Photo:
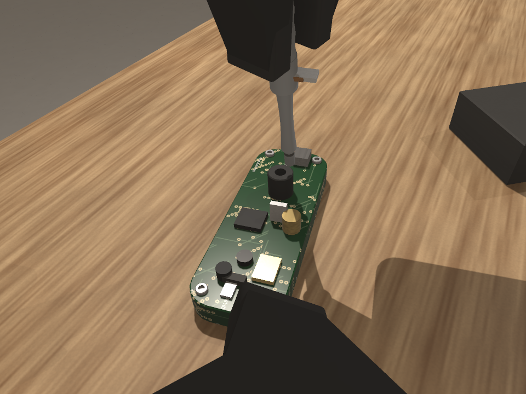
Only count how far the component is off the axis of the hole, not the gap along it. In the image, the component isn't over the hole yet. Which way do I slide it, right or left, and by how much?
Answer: Left, 4 mm
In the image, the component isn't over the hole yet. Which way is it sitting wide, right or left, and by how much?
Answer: Right, 4 mm
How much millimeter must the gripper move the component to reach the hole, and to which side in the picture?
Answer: 4 mm to the left
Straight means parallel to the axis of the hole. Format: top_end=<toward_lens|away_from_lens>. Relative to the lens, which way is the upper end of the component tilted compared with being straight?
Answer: top_end=toward_lens
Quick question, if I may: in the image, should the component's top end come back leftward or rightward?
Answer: It should come back 3° rightward.
